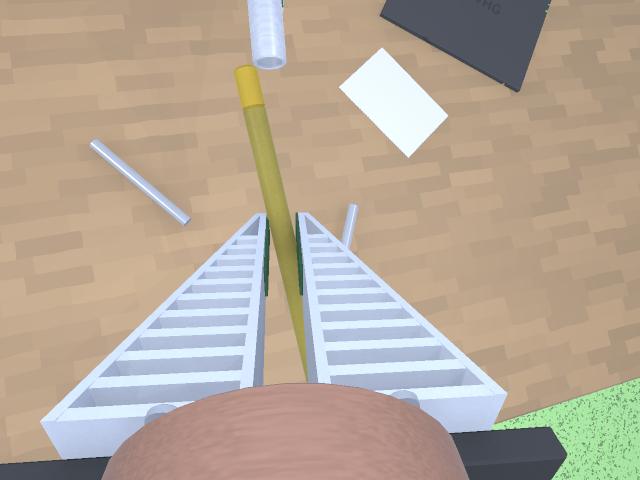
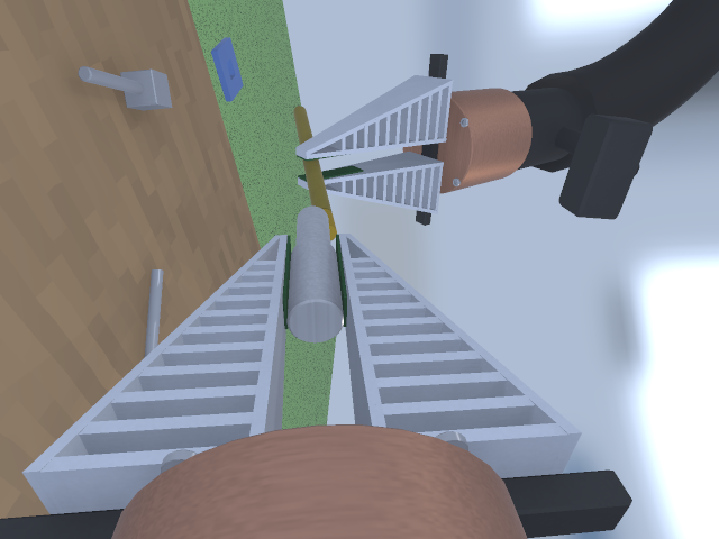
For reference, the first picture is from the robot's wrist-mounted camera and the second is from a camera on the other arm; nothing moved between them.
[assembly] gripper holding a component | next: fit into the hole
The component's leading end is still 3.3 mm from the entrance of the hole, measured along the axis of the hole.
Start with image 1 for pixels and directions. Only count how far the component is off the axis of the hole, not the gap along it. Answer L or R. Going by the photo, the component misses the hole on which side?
L

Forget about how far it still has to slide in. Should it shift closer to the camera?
No

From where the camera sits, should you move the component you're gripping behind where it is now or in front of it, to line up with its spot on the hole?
Behind

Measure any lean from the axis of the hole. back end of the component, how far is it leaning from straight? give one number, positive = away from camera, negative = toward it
+5°

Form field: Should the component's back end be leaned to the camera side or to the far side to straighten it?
The back end should be leaned 5° to the camera side.

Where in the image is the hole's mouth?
[269, 63]

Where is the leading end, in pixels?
[244, 67]

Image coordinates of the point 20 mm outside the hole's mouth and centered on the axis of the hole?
[274, 120]

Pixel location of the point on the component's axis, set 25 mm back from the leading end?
[261, 141]

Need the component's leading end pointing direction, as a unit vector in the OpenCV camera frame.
[-0.21, -0.97, -0.14]

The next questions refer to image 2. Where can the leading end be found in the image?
[327, 235]

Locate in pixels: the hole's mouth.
[312, 219]

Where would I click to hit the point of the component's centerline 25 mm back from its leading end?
[320, 202]

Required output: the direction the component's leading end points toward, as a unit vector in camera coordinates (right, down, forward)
[0.18, 0.64, -0.75]

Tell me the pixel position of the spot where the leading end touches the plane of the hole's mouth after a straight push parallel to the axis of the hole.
[327, 239]

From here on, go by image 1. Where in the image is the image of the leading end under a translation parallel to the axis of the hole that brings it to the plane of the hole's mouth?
[243, 57]

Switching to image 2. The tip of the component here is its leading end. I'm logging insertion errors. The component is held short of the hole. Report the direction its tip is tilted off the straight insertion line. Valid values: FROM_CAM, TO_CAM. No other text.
FROM_CAM

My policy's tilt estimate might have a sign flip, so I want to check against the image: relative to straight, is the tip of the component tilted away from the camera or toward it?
The tip is tilted away from the camera.
